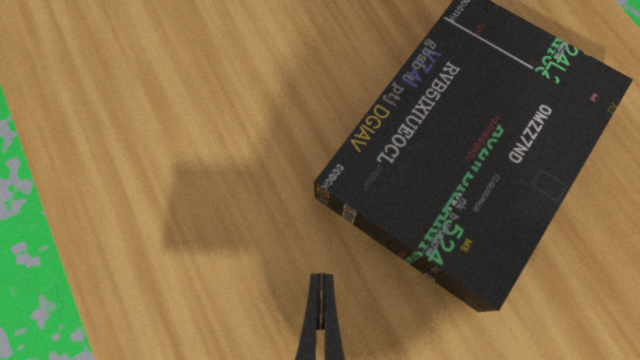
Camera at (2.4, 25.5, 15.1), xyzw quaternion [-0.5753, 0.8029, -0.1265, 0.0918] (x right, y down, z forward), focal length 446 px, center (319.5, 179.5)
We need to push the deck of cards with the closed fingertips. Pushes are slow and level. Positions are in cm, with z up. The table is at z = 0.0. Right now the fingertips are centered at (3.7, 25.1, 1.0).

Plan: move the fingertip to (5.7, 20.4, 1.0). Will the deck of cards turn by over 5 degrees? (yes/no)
no

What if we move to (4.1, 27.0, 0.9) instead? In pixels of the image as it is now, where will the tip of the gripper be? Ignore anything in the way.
(259, 288)

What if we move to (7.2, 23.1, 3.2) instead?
(345, 131)

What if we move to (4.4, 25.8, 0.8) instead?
(293, 265)

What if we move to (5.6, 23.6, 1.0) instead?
(345, 208)
